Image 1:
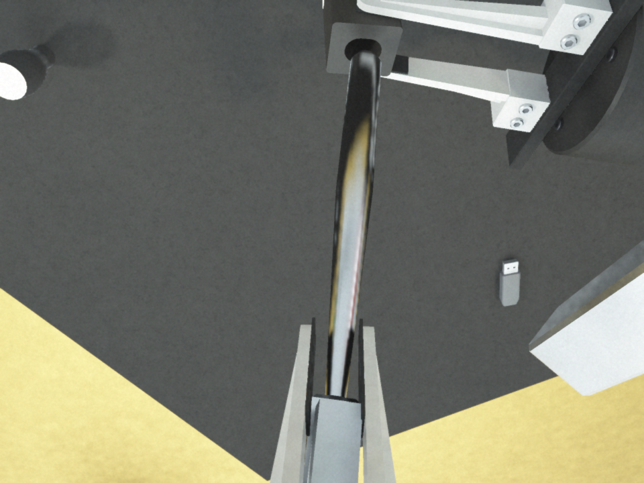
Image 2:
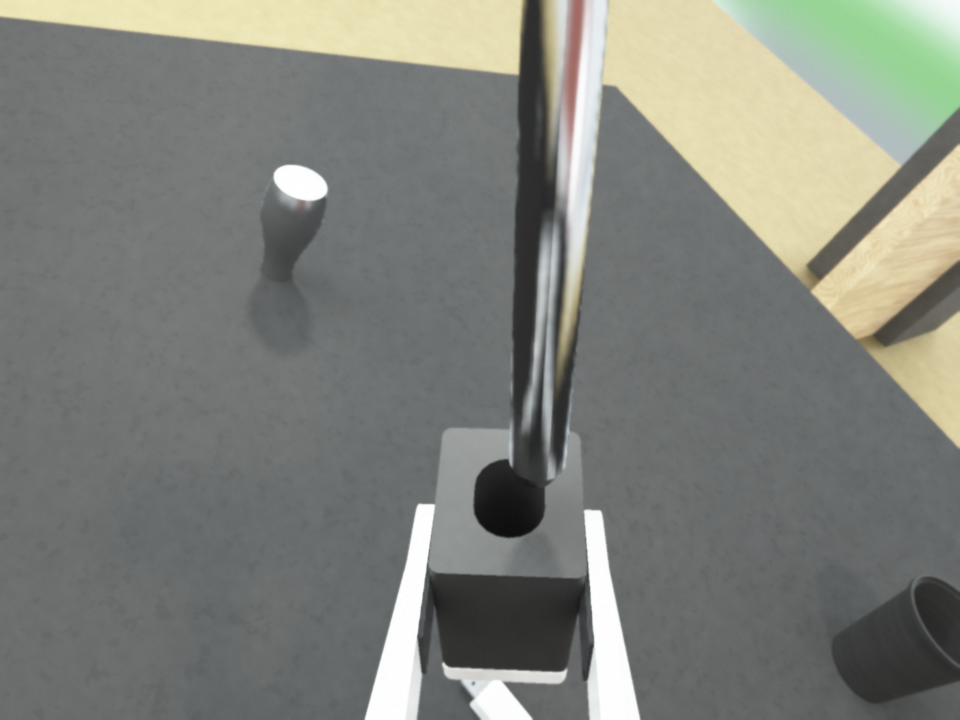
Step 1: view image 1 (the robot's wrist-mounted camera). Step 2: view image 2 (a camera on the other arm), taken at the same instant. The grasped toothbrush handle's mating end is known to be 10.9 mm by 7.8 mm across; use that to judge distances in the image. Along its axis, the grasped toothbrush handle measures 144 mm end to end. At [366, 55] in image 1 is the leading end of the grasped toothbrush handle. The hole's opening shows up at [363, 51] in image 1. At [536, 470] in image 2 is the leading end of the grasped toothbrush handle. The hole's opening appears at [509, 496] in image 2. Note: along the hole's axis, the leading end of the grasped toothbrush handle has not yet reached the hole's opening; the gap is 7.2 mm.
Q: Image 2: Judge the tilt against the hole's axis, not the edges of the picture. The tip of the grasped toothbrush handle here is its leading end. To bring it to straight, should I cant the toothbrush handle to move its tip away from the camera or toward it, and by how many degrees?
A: Tip away from the camera, 8°
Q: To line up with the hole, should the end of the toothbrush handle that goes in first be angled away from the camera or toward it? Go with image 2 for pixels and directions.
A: away
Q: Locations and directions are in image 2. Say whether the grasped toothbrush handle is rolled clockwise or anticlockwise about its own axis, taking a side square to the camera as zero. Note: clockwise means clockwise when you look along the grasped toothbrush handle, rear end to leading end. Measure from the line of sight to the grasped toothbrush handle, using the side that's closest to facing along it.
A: anticlockwise
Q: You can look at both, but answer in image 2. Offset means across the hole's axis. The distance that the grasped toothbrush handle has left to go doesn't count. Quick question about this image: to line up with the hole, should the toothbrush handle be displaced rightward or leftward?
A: It should be displaced leftward.
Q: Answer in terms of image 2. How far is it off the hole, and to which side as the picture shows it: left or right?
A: 3.7 mm to the right
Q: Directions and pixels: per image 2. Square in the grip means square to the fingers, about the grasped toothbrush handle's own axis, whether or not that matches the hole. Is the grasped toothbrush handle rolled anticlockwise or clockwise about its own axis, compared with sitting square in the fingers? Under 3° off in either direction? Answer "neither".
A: clockwise
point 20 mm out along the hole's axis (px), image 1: [367, 89]
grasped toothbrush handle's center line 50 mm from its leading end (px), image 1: [356, 165]
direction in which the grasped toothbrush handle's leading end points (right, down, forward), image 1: [0.10, -0.86, 0.51]
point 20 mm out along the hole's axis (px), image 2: [511, 413]
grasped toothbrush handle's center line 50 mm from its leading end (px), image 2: [557, 124]
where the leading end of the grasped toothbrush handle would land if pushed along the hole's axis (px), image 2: [534, 497]
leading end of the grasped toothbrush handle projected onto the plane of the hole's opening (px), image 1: [365, 42]
